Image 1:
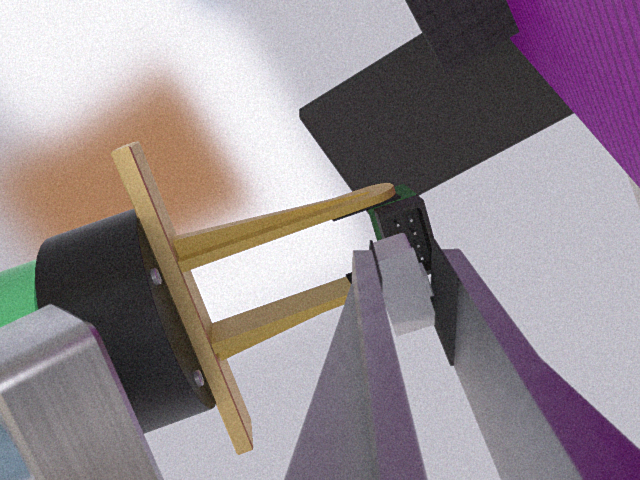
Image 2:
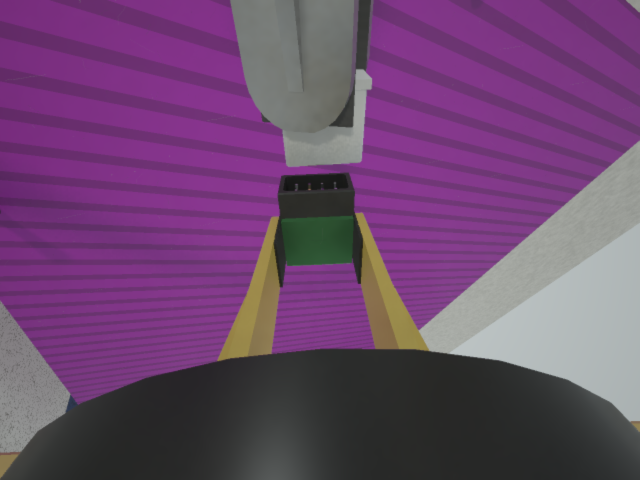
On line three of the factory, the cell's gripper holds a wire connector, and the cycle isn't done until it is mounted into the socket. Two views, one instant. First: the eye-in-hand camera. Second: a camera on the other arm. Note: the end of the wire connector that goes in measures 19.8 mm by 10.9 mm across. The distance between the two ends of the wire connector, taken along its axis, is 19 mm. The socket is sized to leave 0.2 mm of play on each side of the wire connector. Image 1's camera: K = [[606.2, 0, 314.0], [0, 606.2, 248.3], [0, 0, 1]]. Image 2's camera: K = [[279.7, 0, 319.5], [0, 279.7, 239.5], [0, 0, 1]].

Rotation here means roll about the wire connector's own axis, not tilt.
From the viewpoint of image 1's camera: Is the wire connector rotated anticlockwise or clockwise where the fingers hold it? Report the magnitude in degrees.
19° anticlockwise

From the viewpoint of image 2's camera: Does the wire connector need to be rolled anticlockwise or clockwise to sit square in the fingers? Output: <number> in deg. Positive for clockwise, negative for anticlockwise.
19
